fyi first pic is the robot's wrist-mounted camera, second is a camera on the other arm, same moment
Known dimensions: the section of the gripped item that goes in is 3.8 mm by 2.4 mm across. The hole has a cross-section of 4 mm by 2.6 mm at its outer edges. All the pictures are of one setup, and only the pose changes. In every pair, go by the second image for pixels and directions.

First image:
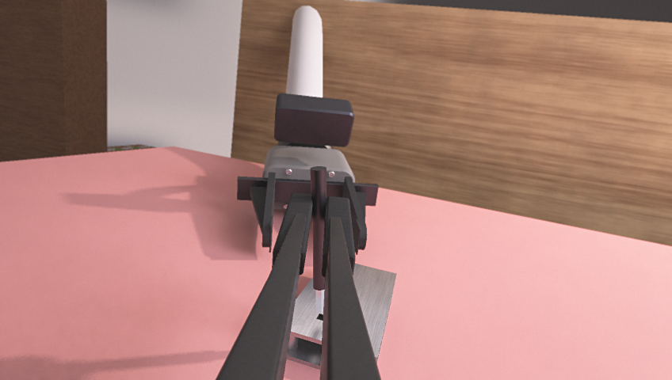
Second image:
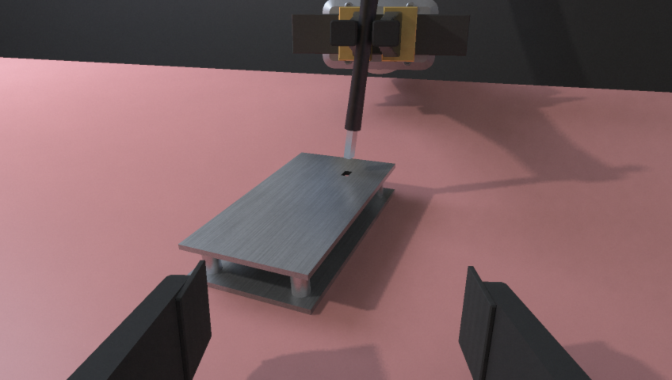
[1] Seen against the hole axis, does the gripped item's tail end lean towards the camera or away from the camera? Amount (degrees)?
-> 3° away

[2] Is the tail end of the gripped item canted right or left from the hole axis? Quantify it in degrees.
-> 9° right

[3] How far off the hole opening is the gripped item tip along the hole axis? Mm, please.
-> 5.1 mm

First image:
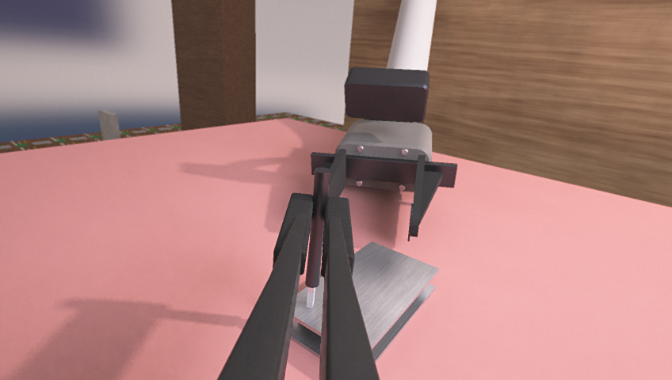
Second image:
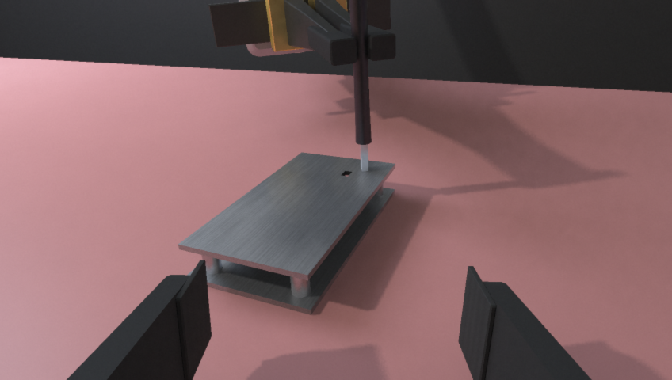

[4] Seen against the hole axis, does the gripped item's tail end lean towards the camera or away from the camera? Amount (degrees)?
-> 0°

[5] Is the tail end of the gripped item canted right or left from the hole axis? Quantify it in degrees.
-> 1° left

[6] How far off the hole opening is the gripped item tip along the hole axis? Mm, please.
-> 0.2 mm

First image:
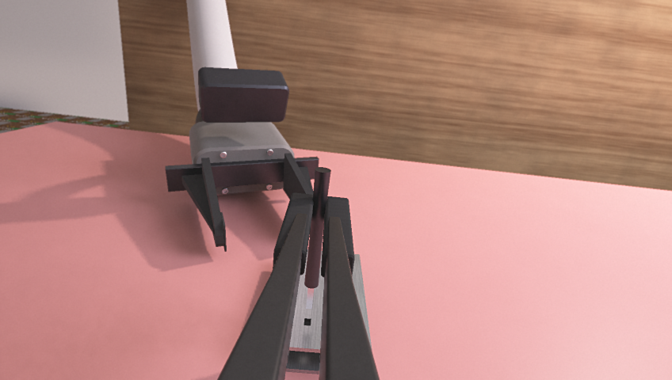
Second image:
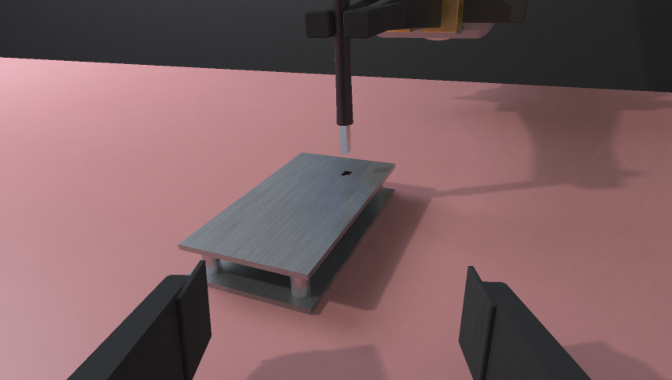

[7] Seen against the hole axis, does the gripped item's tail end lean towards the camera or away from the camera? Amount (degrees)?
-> 0°

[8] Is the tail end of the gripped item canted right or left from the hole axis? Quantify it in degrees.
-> 0°

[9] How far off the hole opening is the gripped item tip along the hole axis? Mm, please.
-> 8.0 mm

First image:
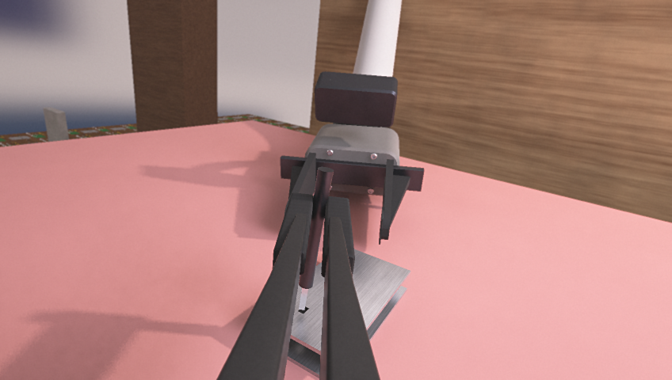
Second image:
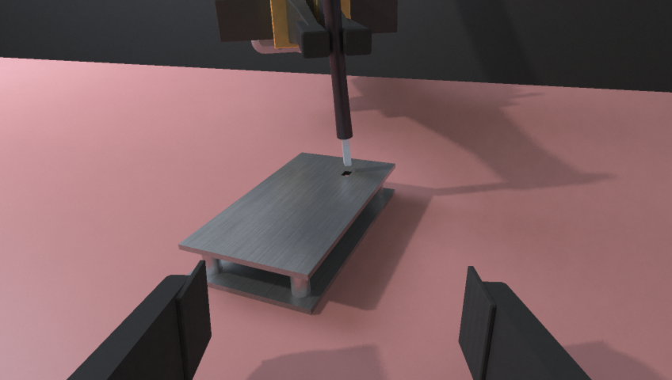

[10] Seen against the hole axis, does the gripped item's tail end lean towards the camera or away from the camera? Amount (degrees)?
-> 2° towards

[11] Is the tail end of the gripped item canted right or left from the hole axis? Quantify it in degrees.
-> 3° left

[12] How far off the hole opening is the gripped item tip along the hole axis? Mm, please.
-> 2.8 mm

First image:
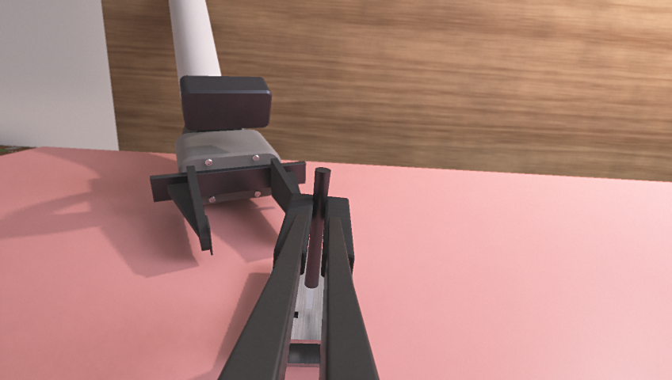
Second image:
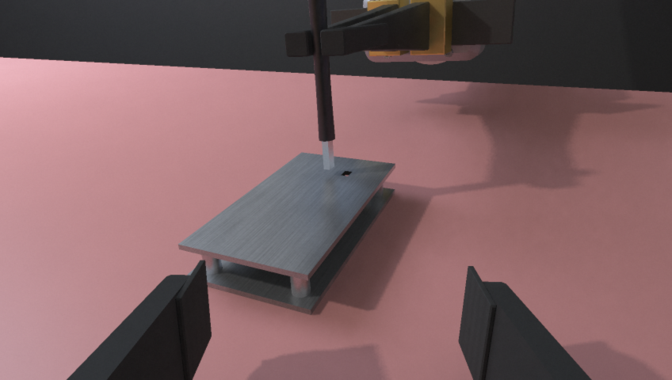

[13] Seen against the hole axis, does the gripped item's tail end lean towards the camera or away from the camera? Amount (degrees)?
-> 4° away

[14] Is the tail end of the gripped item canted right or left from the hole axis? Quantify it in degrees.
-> 1° left

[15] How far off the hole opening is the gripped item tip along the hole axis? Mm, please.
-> 2.4 mm

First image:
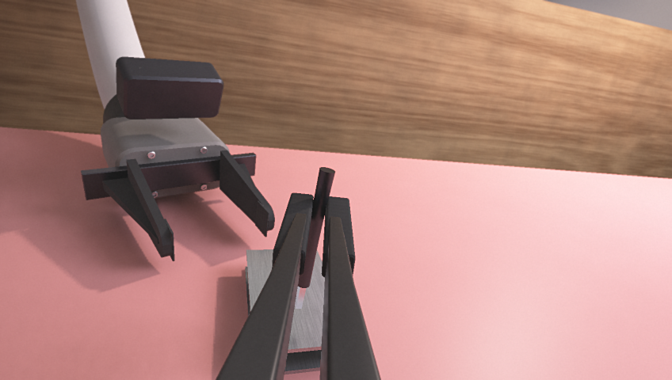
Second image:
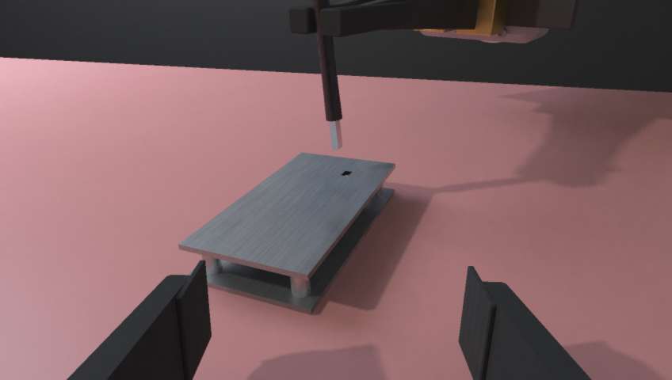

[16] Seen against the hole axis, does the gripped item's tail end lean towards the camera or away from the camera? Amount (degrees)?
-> 2° away

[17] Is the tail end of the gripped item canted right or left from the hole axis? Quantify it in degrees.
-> 4° left

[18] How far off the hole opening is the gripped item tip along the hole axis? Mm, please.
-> 8.9 mm
